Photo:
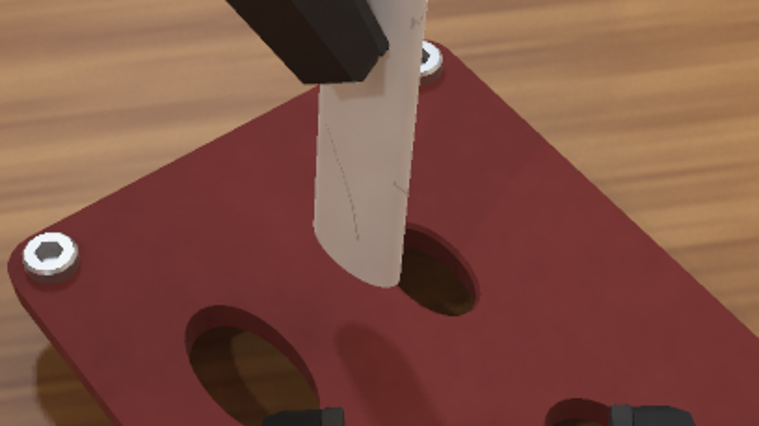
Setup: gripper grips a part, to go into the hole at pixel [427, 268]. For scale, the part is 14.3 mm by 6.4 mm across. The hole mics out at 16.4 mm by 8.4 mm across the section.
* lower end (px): (356, 253)
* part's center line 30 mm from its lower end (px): (371, 32)
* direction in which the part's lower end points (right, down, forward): [-0.09, 0.64, 0.76]
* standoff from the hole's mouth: 9.7 mm
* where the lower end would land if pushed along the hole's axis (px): (361, 306)
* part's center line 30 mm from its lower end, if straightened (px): (336, 57)

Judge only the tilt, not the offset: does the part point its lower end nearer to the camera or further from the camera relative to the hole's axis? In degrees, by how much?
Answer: nearer, 7°

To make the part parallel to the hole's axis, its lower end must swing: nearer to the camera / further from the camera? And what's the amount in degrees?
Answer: further, 7°

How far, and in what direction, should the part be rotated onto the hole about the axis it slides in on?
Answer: 2 degrees clockwise

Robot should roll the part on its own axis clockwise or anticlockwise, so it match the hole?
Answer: clockwise

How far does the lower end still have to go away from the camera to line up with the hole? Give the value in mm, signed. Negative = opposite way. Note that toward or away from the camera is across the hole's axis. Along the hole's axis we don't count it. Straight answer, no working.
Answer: +5.3

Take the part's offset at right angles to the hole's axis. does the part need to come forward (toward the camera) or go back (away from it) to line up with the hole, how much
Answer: back, 5.3 mm

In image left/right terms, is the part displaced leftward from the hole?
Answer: Yes

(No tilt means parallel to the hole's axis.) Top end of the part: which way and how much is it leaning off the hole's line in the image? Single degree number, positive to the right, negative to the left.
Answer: 7°
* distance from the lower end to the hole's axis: 9.8 mm
